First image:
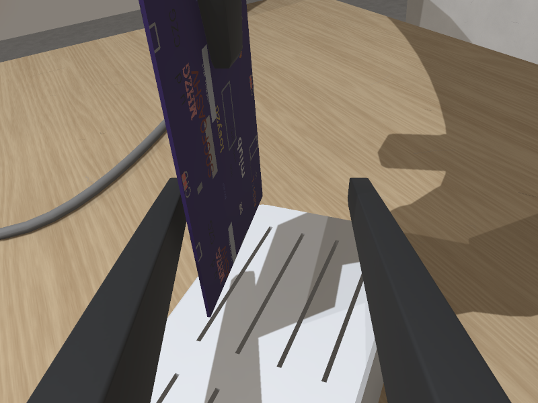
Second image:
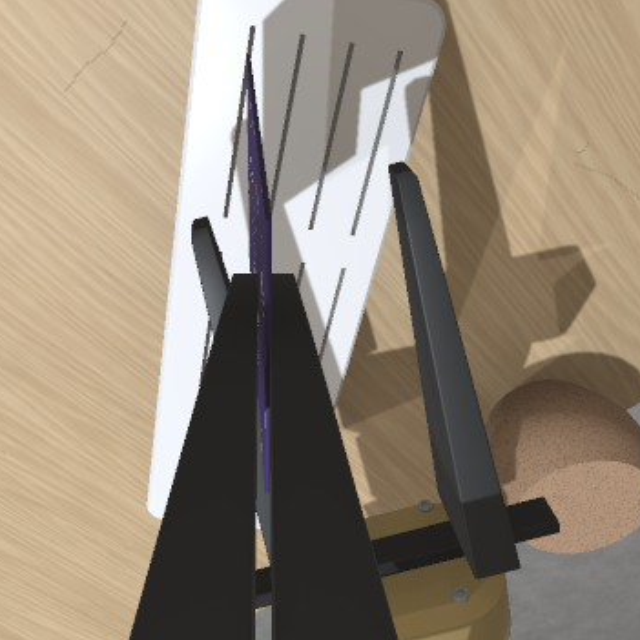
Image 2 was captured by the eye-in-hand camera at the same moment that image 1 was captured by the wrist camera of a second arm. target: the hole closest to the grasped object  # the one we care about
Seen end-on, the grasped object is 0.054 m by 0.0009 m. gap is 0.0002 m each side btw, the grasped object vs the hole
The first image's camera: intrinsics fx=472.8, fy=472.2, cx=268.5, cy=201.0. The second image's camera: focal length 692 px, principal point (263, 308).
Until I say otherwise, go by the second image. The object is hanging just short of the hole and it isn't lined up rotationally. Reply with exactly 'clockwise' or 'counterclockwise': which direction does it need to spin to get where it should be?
clockwise
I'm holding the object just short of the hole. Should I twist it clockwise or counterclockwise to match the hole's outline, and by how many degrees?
Clockwise, 9 degrees.
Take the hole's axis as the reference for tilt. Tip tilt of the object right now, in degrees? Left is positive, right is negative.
+2°
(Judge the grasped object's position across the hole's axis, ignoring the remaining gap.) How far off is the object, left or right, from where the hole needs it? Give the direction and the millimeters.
3.4 mm right
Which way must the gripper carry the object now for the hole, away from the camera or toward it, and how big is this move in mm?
Toward the camera, 3.0 mm.
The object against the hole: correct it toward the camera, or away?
toward the camera
